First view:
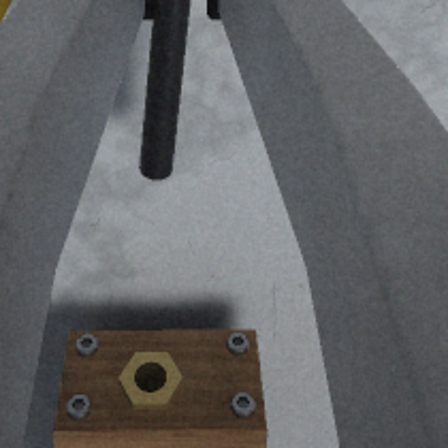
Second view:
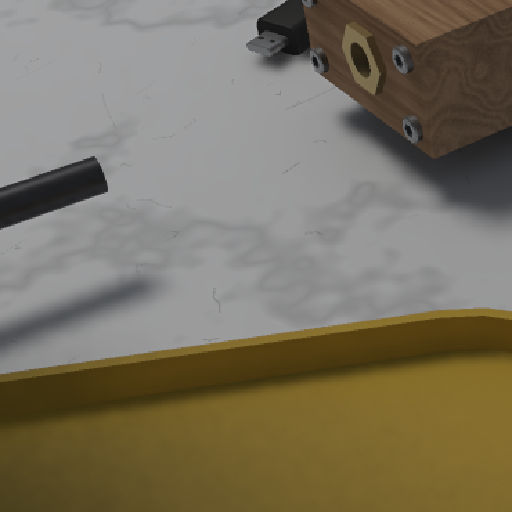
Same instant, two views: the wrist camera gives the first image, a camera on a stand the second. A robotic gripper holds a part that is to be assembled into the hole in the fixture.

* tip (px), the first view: (155, 168)
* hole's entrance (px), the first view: (150, 377)
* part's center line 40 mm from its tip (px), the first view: (171, 15)
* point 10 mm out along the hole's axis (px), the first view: (150, 347)
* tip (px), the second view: (100, 174)
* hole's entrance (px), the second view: (360, 60)
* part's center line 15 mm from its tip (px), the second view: (29, 198)
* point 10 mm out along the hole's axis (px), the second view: (320, 76)
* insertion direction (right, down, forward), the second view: [0.81, -0.40, 0.43]
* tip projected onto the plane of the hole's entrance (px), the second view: (358, 71)
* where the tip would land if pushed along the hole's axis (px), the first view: (158, 364)
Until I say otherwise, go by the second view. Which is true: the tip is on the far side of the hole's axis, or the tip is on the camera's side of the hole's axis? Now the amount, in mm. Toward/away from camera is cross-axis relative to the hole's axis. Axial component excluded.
far side, 3.3 mm
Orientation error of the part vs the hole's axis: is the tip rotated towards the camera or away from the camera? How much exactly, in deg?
towards, 4°
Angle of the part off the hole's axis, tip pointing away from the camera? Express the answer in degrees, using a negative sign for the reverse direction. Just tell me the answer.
-4
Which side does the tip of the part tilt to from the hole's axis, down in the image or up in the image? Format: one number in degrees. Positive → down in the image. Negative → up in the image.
3
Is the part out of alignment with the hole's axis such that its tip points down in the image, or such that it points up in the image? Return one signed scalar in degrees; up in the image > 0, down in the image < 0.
-3
